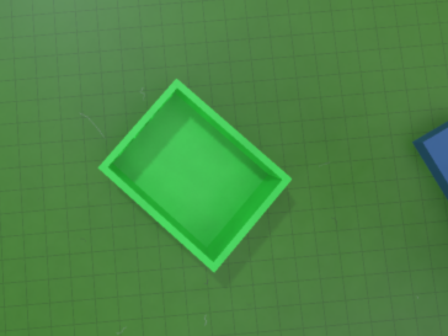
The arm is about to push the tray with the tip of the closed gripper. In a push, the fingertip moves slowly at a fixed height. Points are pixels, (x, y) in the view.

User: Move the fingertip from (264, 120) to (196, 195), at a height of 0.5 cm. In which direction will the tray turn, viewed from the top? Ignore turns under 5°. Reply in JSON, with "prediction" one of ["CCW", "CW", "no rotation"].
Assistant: {"prediction": "CW"}
